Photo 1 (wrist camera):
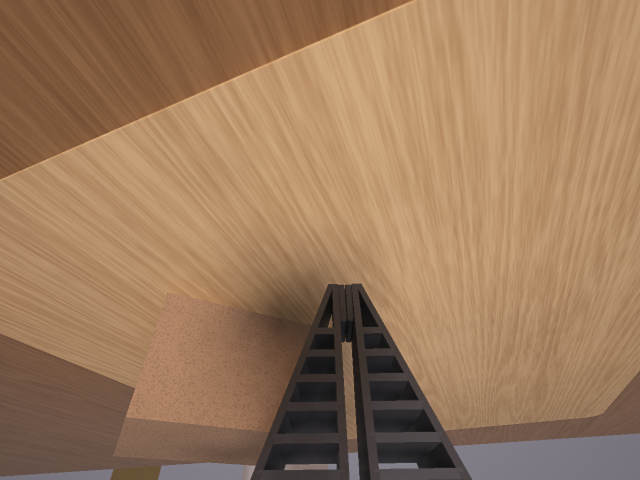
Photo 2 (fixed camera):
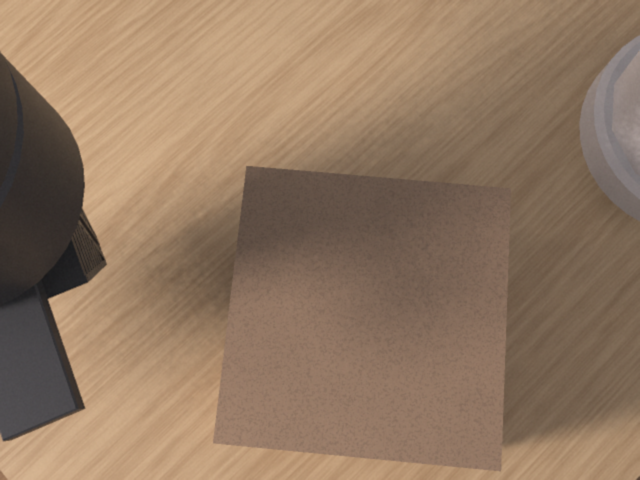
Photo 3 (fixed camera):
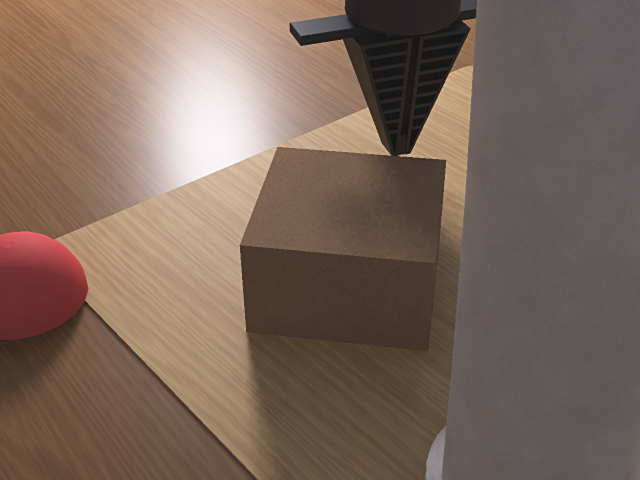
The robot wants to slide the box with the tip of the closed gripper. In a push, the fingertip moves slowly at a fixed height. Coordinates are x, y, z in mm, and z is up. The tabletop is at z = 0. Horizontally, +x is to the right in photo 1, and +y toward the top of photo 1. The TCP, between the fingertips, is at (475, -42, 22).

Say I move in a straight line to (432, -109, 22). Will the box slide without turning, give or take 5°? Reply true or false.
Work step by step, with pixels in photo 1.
The push goes from (344, 296) to (256, 363).
In photo 1, it goes mostly left.
The center of mass is at (225, 392). Projected to the push's height, it's at (227, 380).
The push's line passes through the center of mass.
Pushing left, through the center of mass, slides it with almost no turn.
Answer: true

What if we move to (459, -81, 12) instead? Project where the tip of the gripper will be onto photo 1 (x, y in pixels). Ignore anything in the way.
(307, 321)

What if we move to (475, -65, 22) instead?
(341, 324)

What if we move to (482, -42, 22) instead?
(362, 296)
